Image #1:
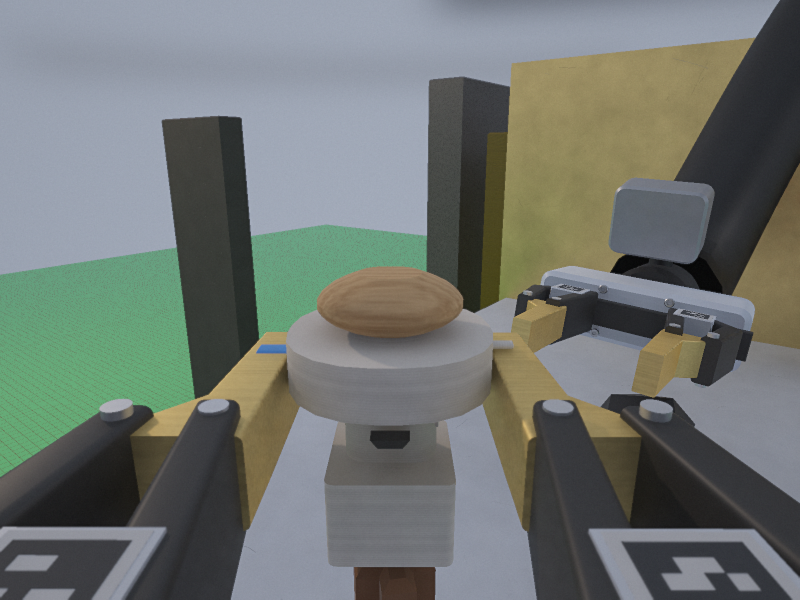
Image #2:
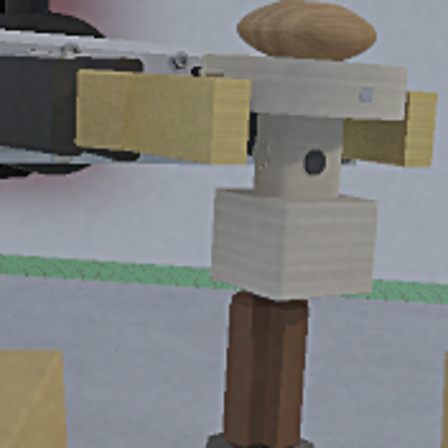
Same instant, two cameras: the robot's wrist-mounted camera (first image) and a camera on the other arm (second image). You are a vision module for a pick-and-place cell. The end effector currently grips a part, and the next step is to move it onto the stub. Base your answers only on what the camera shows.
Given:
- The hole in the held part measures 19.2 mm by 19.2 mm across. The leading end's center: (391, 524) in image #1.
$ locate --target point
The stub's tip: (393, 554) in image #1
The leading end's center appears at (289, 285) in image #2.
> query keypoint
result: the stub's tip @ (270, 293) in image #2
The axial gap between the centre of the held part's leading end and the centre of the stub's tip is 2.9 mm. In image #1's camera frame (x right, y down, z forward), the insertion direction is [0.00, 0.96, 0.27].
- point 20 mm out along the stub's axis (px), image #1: (393, 478)
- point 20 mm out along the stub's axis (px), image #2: (276, 206)
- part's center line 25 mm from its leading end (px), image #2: (297, 174)
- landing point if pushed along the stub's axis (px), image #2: (289, 298)
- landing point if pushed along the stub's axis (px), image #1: (391, 534)

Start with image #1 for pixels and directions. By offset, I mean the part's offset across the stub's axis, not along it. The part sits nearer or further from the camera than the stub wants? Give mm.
Further, 7 mm.

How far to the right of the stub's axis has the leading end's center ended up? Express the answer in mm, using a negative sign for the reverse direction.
0

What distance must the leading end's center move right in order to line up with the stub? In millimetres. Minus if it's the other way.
0

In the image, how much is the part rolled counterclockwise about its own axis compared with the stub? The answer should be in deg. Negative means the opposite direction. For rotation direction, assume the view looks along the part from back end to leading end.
-9

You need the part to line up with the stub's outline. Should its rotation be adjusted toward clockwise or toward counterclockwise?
It should be adjusted toward counterclockwise.
